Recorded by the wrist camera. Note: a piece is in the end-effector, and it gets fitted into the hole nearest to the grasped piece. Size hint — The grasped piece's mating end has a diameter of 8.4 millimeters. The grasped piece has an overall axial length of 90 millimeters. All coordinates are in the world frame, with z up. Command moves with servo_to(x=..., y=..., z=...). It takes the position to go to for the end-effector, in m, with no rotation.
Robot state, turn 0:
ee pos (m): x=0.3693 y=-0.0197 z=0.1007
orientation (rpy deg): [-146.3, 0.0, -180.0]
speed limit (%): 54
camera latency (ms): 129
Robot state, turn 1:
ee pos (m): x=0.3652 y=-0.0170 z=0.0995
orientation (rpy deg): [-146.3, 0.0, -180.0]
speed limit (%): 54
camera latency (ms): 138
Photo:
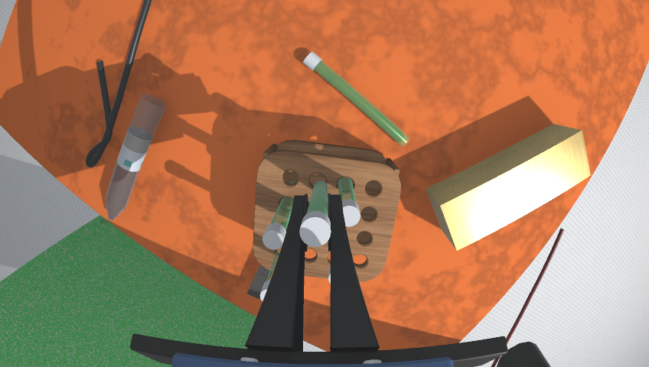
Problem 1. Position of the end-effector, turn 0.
x=0.3693 y=-0.0197 z=0.1007
